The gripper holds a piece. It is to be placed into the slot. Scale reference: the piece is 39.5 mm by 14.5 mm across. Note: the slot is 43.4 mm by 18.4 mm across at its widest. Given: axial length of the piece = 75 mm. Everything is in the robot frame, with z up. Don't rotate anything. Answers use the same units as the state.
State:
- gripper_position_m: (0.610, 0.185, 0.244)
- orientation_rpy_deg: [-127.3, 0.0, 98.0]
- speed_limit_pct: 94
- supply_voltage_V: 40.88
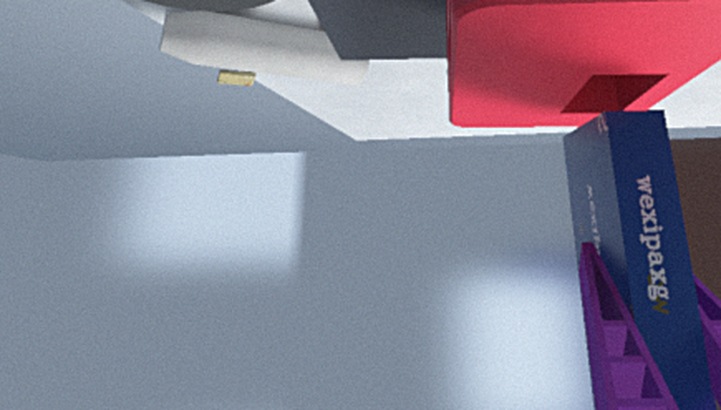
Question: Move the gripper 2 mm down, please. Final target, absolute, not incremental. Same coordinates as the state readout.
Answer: (0.610, 0.185, 0.242)
